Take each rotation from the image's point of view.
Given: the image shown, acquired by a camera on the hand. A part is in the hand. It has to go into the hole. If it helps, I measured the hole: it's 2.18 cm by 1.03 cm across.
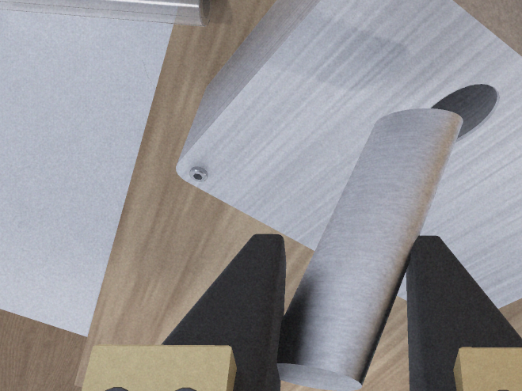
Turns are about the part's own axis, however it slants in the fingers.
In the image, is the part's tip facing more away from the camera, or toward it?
away
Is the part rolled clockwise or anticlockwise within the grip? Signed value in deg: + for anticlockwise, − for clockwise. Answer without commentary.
29
